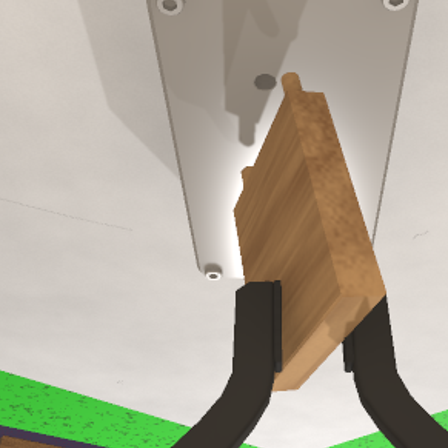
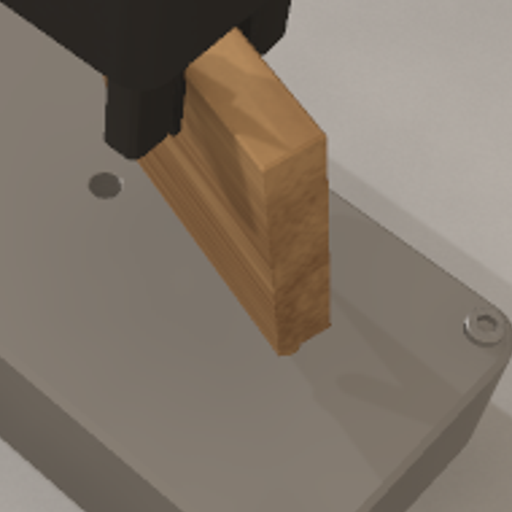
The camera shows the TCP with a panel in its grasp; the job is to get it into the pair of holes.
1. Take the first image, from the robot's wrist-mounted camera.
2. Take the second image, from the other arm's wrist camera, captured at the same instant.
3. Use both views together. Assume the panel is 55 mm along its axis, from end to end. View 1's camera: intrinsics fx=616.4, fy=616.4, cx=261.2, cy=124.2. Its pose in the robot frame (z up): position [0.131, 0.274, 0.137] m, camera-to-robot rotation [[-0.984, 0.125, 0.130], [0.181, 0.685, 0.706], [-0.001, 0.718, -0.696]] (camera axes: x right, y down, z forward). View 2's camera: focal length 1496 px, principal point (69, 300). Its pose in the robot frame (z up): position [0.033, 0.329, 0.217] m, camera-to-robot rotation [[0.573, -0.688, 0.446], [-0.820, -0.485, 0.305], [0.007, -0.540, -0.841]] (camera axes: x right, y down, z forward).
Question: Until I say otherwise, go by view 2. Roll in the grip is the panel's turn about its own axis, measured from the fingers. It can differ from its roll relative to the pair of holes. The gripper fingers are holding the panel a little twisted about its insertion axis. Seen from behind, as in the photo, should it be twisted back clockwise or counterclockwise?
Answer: Counterclockwise
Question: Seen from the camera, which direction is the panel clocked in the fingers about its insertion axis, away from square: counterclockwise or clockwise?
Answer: clockwise
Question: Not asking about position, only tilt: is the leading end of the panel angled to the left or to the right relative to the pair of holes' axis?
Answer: Right
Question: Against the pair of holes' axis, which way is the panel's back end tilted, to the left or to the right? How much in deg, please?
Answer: Left, 9°
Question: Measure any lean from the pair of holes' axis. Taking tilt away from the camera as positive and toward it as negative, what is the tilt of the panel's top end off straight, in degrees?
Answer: -5°
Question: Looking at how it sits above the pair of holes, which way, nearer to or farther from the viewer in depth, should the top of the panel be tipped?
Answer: Away from the viewer
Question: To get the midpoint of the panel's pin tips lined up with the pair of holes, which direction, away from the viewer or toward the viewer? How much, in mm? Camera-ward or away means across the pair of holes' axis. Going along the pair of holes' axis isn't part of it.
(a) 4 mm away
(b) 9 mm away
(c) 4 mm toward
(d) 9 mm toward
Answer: a
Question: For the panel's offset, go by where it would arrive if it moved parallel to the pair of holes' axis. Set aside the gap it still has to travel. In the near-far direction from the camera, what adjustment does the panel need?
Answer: Move it farther from the camera.
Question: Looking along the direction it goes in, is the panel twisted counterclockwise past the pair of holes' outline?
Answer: No.
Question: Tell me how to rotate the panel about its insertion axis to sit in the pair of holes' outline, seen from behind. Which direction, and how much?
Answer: Counterclockwise, 18 degrees
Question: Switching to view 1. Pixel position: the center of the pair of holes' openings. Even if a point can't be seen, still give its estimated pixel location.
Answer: (266, 132)
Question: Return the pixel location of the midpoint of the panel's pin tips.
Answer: (267, 126)
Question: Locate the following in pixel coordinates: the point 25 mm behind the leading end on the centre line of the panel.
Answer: (286, 213)
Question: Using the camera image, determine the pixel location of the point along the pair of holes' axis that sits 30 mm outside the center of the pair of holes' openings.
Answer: (267, 230)
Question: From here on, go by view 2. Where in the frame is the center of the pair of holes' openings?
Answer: (188, 247)
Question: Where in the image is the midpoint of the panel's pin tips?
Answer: (222, 258)
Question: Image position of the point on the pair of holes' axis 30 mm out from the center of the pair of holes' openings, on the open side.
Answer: (204, 122)
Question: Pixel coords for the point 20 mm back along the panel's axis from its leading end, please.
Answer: (212, 185)
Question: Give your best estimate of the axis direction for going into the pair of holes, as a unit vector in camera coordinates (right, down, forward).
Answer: [-0.01, 0.54, 0.84]
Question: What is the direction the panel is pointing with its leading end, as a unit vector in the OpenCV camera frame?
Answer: [0.16, 0.48, 0.86]
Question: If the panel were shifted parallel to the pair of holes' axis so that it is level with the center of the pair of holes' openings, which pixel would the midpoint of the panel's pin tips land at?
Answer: (220, 274)
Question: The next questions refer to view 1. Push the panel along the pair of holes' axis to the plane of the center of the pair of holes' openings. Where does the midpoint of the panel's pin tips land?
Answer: (267, 114)
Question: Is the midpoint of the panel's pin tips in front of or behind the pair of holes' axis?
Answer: In front
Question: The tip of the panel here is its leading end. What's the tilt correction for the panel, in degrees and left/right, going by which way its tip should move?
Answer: 9° right
